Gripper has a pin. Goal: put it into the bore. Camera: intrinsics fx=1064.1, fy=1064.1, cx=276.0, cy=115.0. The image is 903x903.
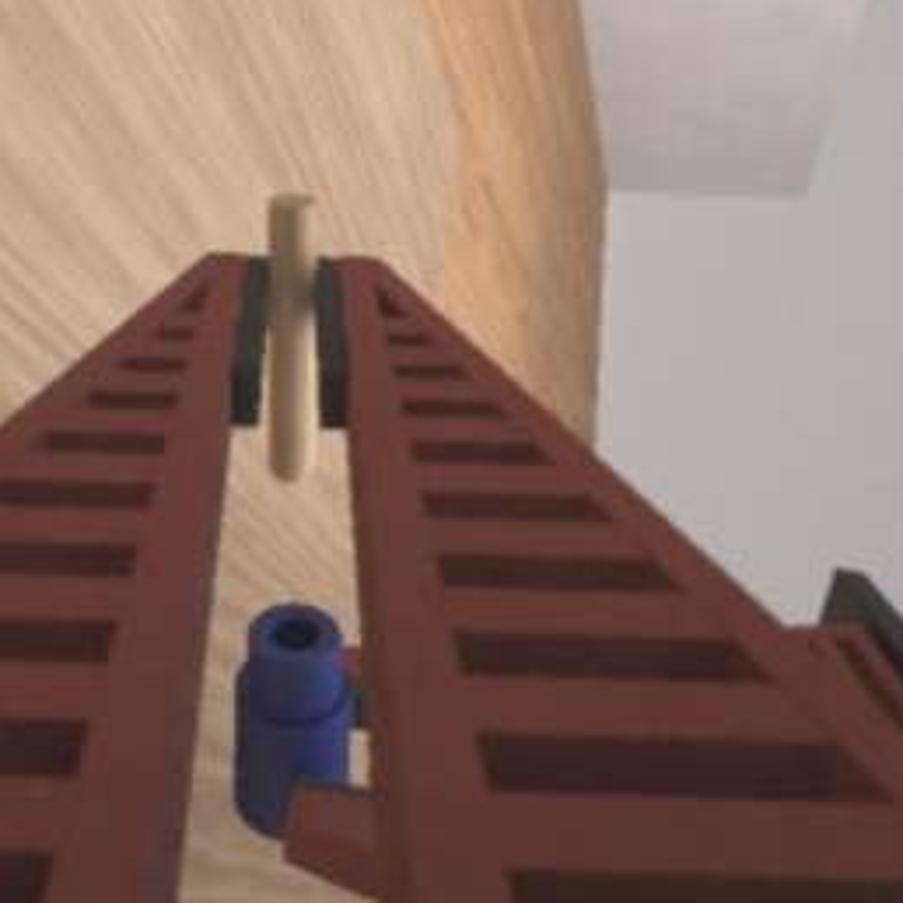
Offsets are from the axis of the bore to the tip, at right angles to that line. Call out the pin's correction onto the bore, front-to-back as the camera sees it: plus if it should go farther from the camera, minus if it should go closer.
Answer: +9.7 mm
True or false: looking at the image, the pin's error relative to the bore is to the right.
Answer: False
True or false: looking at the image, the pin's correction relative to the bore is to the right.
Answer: True
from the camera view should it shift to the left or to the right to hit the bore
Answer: to the right
